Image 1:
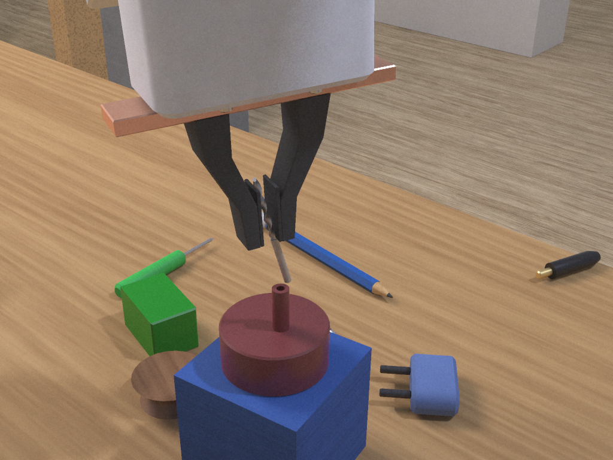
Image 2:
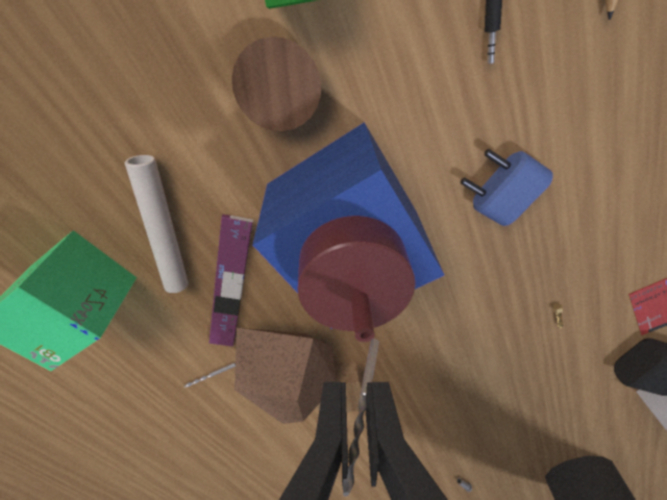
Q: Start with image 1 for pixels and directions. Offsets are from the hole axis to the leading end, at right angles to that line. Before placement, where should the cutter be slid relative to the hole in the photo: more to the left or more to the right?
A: It should be slid more to the left.
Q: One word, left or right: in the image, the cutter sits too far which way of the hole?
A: right
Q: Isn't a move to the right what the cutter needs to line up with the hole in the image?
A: No
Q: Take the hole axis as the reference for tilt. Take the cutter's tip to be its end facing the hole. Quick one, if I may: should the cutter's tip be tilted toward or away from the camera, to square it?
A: Toward
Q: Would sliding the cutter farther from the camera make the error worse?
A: Yes
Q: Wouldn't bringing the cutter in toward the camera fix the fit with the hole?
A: Yes
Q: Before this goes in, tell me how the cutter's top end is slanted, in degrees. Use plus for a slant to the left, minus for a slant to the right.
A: +13.9°
